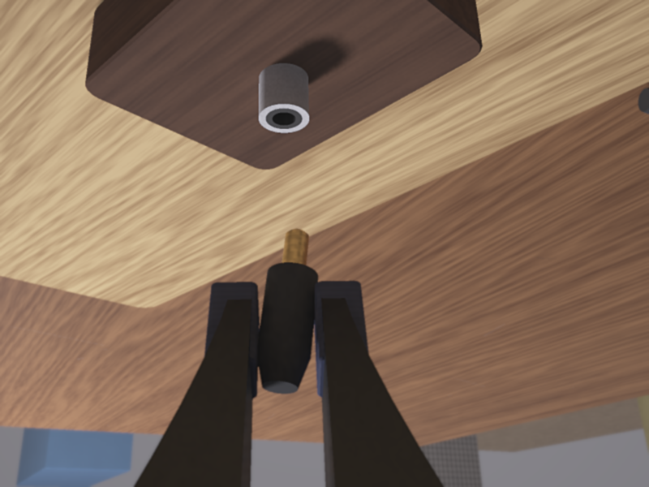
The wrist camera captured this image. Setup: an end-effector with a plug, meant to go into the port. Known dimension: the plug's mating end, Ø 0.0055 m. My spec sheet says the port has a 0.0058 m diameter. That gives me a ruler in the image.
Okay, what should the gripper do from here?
Tilt the plug's rear end 6° right and 7° farther from the camera, pivoting on its tip. Shift the plug 2.9 mm left. Then push it straight in.
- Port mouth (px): [284, 118]
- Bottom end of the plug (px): [297, 233]
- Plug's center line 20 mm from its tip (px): [288, 311]
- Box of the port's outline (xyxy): [272, 112, 295, 125]
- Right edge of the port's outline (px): [295, 118]
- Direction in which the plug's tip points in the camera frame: [0.08, -0.85, 0.52]
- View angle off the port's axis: 56°
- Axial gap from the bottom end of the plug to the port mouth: 31.1 mm
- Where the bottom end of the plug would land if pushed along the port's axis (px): [295, 118]
